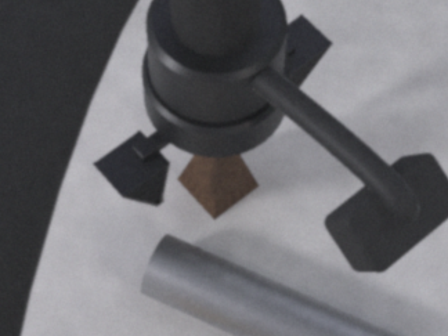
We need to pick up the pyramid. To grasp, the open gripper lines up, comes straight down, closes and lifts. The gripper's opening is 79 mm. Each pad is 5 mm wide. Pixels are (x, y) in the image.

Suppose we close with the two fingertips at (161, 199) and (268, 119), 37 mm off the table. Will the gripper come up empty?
No.
